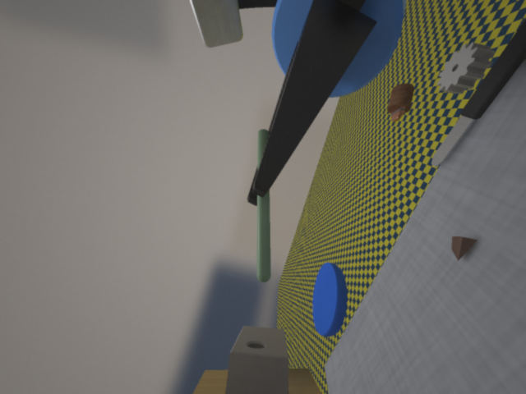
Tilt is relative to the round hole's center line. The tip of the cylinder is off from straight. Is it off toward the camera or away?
toward

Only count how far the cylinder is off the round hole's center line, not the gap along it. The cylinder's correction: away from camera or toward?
Toward the camera.

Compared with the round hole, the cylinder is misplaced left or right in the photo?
Right

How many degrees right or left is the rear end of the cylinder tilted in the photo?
4° left.

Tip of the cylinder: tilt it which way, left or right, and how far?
4° to the left
